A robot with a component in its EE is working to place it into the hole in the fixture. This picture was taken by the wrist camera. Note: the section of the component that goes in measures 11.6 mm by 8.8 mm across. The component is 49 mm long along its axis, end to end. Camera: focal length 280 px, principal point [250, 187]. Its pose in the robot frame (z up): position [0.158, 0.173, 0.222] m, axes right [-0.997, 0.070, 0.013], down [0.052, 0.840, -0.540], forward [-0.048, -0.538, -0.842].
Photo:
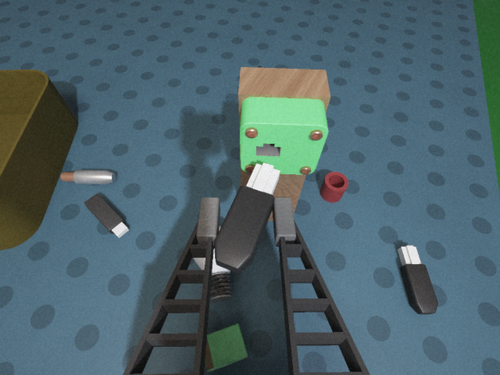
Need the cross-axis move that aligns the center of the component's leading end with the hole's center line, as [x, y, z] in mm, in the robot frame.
[-0.1, 0.0, 0.1]
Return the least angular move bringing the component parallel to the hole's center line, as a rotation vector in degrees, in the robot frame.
[0, 0, 19]
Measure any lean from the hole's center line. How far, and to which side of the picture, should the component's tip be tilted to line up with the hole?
18.6° to the left
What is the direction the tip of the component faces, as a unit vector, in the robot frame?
[-0.42, -0.91, 0.01]
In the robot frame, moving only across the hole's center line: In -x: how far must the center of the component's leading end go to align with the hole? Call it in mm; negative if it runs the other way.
0
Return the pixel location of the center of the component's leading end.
[267, 170]
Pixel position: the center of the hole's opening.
[268, 151]
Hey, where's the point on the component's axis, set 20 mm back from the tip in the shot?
[253, 205]
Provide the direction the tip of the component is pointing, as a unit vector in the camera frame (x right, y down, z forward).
[0.35, -0.79, 0.50]
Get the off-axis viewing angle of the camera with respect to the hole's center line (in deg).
49.9
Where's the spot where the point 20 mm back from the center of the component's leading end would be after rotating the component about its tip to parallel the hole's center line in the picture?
[267, 207]
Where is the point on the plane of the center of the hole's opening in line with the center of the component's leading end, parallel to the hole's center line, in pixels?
[268, 151]
